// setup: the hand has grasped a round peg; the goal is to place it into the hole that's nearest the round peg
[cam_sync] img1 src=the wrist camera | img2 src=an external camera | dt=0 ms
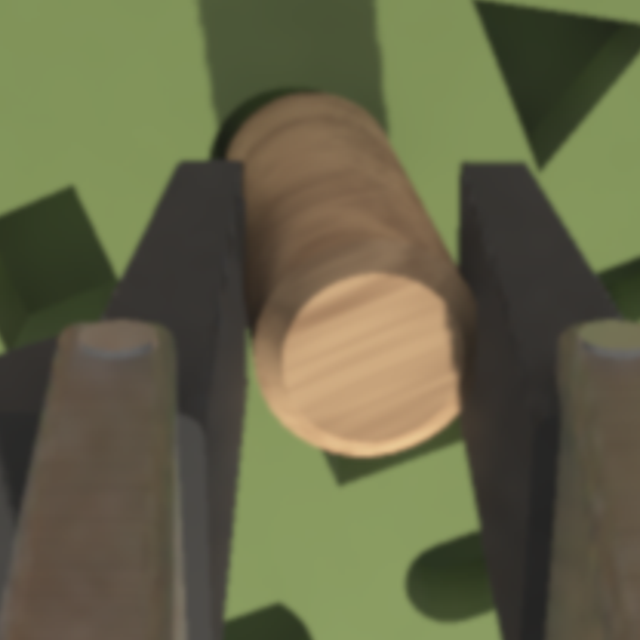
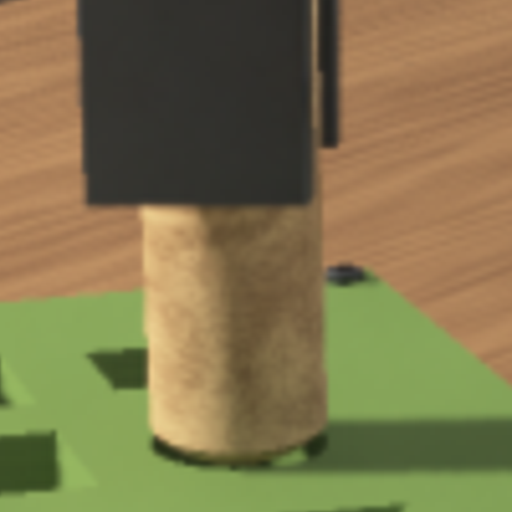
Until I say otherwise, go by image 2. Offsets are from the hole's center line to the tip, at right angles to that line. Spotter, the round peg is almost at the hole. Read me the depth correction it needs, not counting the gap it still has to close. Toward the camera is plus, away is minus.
-1.6 mm
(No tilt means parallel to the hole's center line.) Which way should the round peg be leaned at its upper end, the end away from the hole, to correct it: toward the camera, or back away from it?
Back away from it
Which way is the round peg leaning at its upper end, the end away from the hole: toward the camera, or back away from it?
Toward the camera
